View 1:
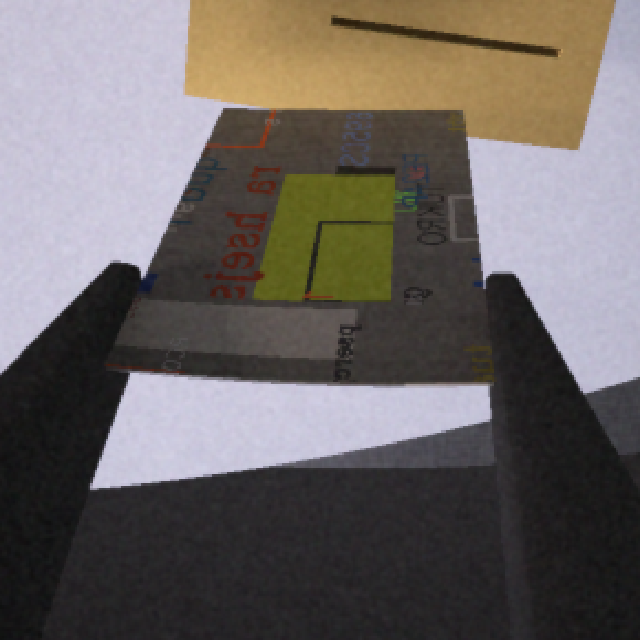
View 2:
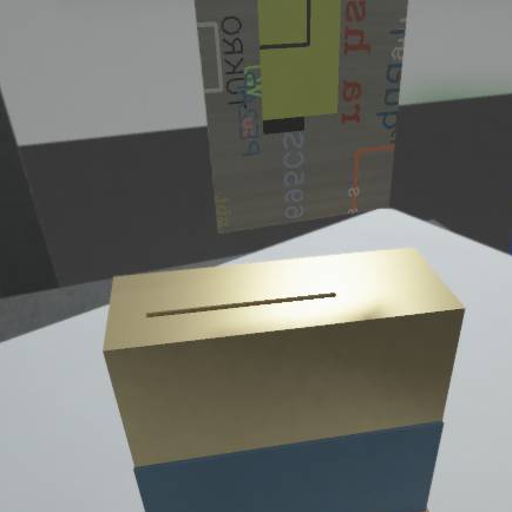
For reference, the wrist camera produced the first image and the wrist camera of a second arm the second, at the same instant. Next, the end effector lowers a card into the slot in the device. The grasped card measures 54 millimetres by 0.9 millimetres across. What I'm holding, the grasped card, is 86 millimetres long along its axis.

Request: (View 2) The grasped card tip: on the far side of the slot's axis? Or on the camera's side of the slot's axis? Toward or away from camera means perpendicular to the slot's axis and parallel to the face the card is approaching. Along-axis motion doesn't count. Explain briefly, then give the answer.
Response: View 2: tip at [307, 219], slot at [243, 304]
View 1: tip at [342, 111], slot at [447, 37]
Let g be the gap along the axis, d the offset away from view 2's camera, and s the offset to the right in view 2
s ≈ 19.7 mm
In view 2 it looks 23.9 mm out along the axis: 0.85 g + 0.52 d - 0.04 s = 23.9
In view 1 it looks 14.0 mm out along the axis: 0.35 g + 0.86 d - 0.37 s = 14.0
Solving: g = 18.5 mm, d = 17.2 mm
Answer: far side

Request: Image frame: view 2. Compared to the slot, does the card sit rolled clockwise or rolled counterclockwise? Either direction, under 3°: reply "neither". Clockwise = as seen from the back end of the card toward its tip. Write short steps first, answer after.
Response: Across its tip, its midline runs from [223, 232] to [384, 207]
Matched to the slot, that would run from [221, 227] to [389, 212]
So it's rolled about 9° counterclockwise
Answer: counterclockwise

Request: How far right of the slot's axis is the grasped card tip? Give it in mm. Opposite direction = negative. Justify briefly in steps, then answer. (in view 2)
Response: Tip at [307, 219], slot at [243, 304]
Gap along the axis ≈ 18.3 mm
Pushed straight in, it lands at [307, 274]
Its miss has a component of 64.6 px right
Scale that way ≈ 3.28 px/mm
Offset = 64.6 / 3.28 = 19.7 mm
Answer: +19.7
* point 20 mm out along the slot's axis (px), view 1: [450, 70]
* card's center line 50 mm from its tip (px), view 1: [319, 237]
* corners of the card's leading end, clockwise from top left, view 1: [229, 107], [457, 109], [457, 113], [229, 111]
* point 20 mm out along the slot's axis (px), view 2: [238, 241]
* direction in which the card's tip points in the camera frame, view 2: [0.01, 0.80, 0.60]
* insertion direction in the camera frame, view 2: [0.01, 0.80, 0.60]
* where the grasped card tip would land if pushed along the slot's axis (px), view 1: [348, 78]
